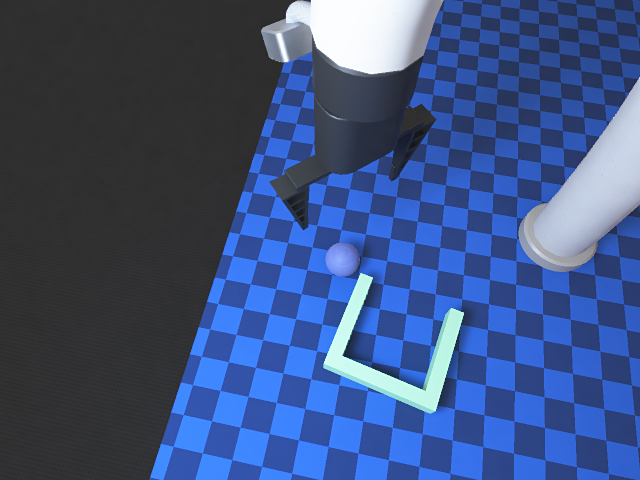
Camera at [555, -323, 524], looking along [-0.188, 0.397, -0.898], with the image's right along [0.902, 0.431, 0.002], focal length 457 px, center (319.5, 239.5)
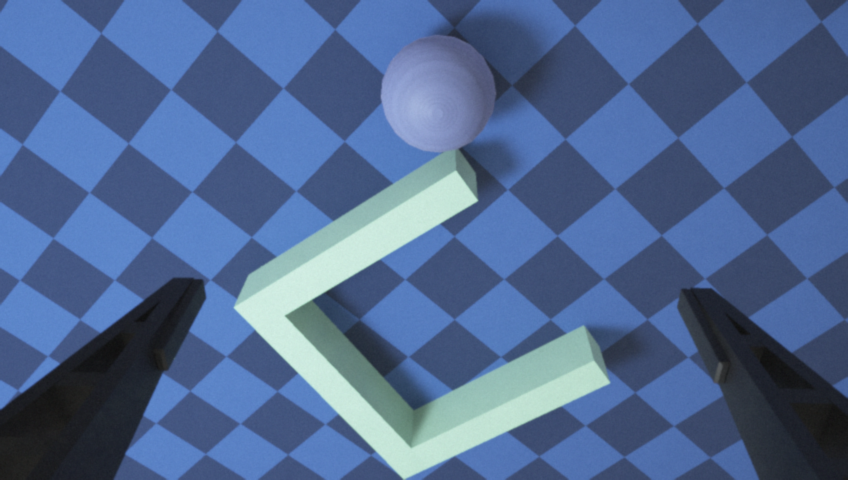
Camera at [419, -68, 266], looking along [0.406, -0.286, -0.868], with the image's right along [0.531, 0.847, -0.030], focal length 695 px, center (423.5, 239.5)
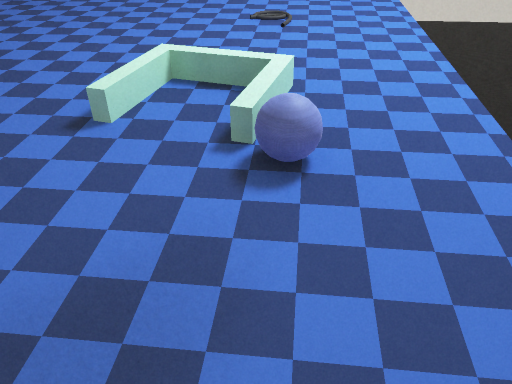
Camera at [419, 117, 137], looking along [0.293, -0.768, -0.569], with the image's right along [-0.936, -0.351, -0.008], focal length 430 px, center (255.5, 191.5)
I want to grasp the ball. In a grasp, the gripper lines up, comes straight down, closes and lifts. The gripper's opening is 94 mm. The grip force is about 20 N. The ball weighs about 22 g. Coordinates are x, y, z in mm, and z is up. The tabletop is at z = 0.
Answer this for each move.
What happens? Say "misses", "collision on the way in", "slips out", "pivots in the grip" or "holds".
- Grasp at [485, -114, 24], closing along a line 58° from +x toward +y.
holds
